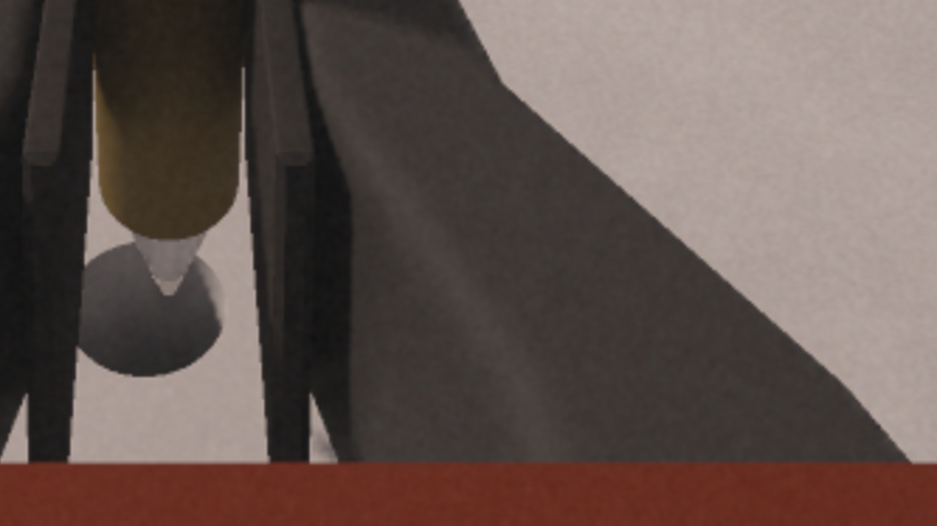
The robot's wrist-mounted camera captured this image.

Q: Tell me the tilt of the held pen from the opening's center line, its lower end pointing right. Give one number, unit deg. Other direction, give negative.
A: -0.7
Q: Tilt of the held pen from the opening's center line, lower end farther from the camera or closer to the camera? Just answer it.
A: farther
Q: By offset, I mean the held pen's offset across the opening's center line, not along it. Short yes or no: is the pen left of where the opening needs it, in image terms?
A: No
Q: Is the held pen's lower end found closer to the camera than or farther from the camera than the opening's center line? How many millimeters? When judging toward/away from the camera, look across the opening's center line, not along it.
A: closer, 4.9 mm
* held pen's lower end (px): (168, 290)
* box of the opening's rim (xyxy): [65, 241, 226, 376]
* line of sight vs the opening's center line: 35.2 degrees
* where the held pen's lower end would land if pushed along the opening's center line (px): (170, 363)
